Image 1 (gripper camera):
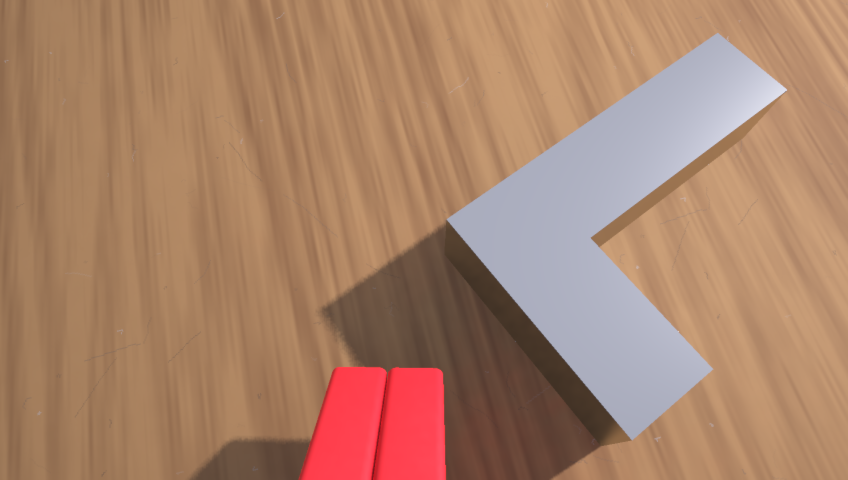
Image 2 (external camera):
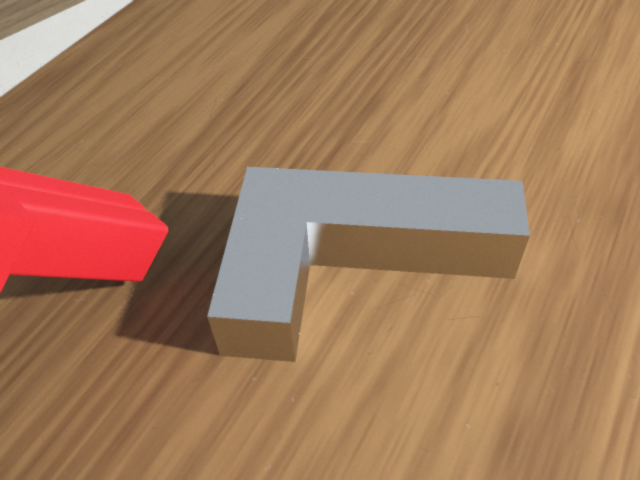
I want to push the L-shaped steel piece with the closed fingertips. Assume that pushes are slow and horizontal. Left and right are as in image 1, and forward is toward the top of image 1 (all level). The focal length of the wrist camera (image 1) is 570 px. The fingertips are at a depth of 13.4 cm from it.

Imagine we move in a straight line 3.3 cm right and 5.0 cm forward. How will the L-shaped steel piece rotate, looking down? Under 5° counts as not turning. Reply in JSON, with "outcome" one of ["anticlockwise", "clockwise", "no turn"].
{"outcome": "clockwise"}
